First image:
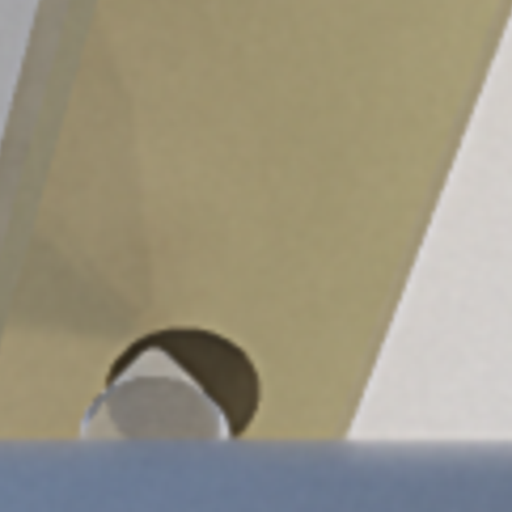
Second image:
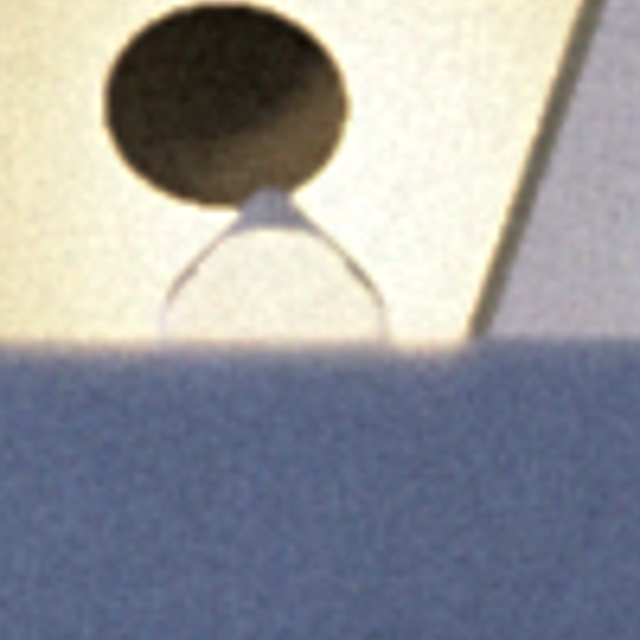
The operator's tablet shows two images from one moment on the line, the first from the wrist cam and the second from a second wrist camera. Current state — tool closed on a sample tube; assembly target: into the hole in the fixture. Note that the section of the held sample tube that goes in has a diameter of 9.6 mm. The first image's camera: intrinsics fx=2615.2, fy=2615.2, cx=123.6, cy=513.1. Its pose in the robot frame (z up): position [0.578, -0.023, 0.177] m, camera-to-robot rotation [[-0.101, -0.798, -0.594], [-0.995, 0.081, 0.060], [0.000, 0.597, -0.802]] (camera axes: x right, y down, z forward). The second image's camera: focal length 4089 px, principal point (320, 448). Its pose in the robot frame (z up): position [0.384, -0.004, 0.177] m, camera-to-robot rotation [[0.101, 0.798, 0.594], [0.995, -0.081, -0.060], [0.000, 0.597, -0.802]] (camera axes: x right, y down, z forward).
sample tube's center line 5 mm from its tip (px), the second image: (273, 278)
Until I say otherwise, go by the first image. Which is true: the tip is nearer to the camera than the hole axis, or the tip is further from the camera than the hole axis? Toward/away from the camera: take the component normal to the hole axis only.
nearer
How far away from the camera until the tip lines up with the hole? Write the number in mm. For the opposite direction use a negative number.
4.0
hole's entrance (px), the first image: (182, 393)
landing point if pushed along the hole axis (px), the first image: (154, 345)
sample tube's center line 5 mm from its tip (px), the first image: (154, 405)
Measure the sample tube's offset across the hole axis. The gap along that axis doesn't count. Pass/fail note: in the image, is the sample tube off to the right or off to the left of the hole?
Off to the left
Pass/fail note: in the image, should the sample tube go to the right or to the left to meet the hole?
To the right
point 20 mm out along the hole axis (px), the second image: (216, 378)
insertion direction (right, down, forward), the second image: [0.00, -0.60, 0.80]
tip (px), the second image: (272, 212)
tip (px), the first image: (154, 364)
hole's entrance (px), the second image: (226, 107)
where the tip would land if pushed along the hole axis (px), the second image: (273, 183)
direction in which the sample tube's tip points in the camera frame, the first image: [0.01, -0.60, 0.80]
